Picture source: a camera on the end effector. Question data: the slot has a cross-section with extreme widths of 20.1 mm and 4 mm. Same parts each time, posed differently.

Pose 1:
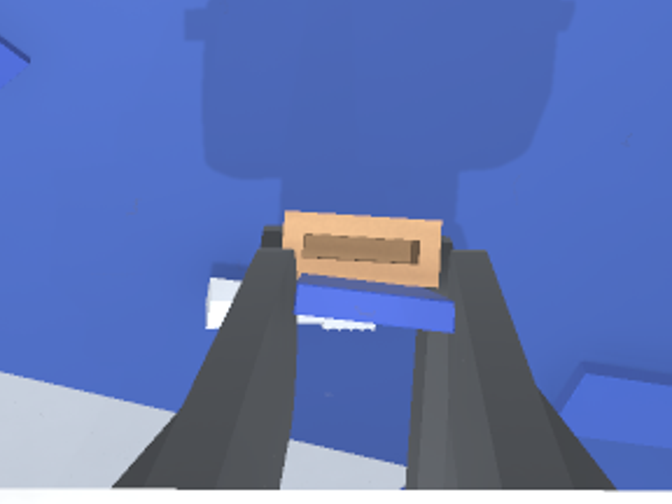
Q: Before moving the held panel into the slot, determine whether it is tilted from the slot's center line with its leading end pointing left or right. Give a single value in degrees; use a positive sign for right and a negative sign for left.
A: 0
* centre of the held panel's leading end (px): (360, 291)
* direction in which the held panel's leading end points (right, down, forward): [-0.07, 0.24, 0.97]

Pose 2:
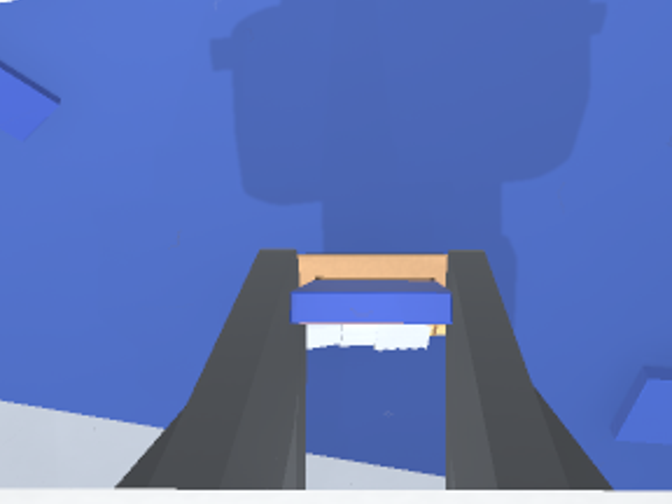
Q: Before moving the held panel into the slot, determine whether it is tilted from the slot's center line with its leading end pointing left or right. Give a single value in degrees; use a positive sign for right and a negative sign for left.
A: 0
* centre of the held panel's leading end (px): (374, 292)
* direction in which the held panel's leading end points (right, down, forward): [-0.01, 0.24, 0.97]
